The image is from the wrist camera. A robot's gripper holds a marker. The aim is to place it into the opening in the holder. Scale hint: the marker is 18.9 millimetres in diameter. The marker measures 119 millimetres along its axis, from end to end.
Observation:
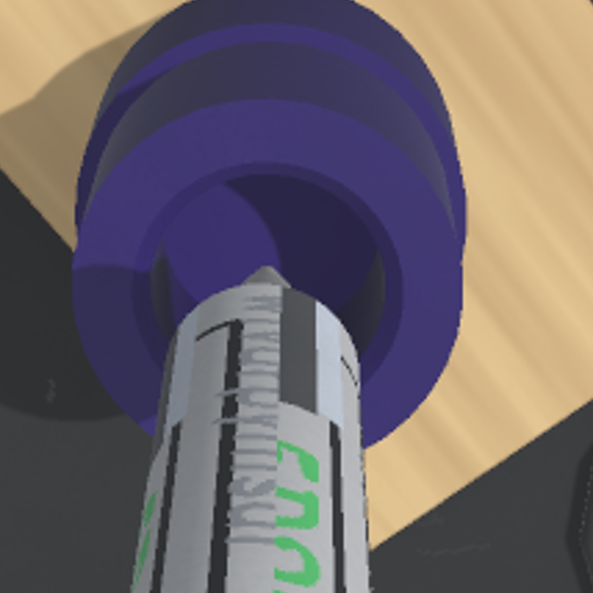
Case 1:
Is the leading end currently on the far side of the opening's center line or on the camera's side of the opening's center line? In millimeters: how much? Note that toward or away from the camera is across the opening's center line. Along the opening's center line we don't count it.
3.1 mm to the camera's side
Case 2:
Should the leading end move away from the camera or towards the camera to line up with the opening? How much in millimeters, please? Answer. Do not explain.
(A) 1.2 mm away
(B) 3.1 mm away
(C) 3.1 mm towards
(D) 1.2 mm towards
B
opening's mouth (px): x=267, y=296
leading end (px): x=266, y=273
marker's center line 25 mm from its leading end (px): x=262, y=365
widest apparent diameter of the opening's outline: 236 px
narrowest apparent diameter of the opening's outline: 224 px
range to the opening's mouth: 21.6 cm
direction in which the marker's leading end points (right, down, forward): [-0.01, -0.55, 0.83]
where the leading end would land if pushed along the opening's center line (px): x=266, y=269
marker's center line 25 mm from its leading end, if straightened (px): x=261, y=365
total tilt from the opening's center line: 0°
